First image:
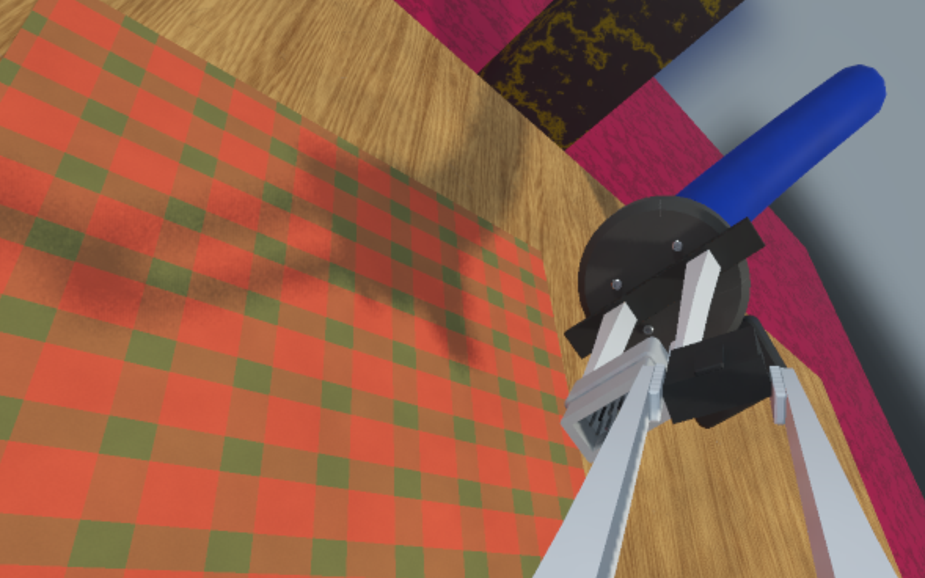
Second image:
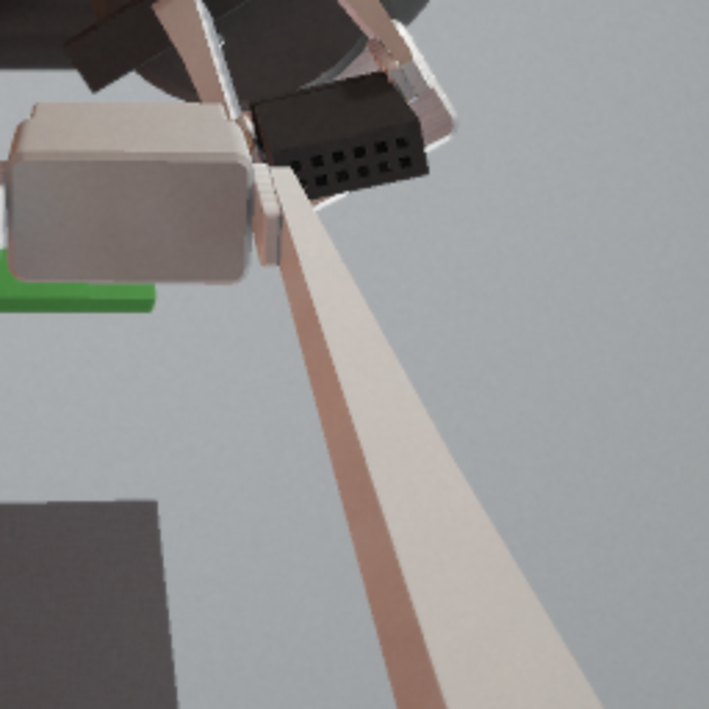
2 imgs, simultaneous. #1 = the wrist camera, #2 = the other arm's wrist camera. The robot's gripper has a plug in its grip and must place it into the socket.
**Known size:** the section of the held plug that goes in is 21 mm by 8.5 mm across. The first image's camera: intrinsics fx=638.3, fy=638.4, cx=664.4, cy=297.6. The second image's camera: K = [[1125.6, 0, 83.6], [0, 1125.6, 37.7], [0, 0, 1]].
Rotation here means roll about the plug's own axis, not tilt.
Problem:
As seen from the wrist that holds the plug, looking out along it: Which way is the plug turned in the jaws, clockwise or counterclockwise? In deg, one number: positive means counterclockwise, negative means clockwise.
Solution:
19
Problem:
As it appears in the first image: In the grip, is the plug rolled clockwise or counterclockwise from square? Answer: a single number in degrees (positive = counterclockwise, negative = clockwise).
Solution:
19
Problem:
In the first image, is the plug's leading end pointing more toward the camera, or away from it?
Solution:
away
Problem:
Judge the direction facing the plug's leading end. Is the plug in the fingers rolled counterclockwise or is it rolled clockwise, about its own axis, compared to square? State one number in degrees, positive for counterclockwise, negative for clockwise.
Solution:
-19
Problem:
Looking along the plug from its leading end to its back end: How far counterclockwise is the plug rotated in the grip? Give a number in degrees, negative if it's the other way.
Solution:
-19
